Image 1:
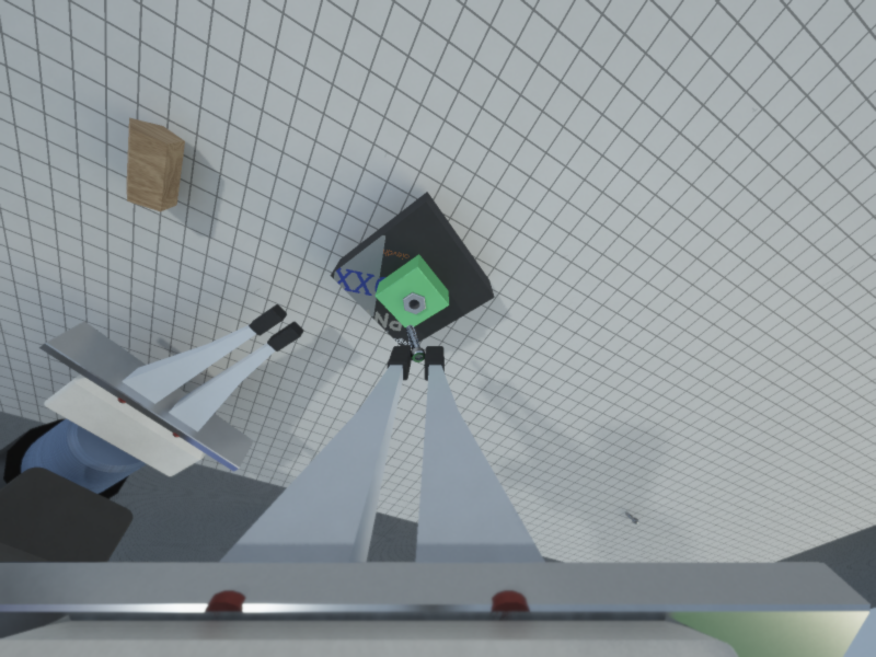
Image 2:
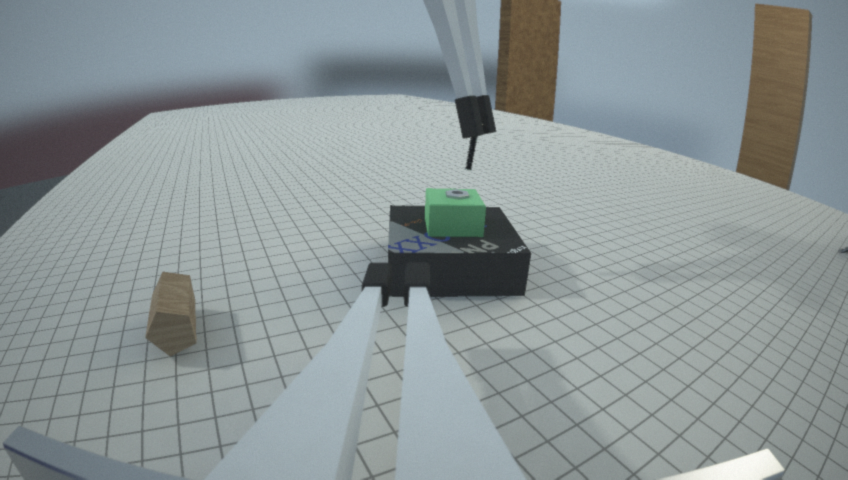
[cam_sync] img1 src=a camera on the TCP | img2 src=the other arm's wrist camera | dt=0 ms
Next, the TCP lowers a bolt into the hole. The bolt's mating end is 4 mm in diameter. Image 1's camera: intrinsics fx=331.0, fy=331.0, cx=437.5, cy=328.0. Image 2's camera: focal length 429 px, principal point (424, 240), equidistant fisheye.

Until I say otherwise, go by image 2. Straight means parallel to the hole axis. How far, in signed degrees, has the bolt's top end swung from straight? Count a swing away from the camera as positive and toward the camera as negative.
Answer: +12.2°

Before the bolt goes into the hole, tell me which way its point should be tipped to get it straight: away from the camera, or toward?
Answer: Away

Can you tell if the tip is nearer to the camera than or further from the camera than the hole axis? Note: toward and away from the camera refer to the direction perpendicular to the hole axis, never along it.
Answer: nearer

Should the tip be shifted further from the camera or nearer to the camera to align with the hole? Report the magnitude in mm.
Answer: further, 4 mm

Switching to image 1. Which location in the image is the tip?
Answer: (409, 328)

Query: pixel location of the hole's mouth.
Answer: (414, 304)

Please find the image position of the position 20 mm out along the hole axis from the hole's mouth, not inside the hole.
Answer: (411, 327)

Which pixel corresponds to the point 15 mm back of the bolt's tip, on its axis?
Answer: (415, 347)

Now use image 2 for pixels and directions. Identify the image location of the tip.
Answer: (468, 169)

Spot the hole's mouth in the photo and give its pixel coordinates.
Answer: (457, 192)

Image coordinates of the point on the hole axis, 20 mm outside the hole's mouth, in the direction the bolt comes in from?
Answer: (459, 150)

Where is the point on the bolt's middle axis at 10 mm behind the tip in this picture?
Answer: (472, 148)

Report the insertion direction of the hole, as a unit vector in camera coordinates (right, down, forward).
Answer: [-0.03, 0.92, 0.39]

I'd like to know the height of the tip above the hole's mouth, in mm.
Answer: 12 mm

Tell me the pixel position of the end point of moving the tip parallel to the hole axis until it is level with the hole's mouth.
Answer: (466, 195)

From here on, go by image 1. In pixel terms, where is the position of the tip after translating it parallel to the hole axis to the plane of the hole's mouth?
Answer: (411, 314)
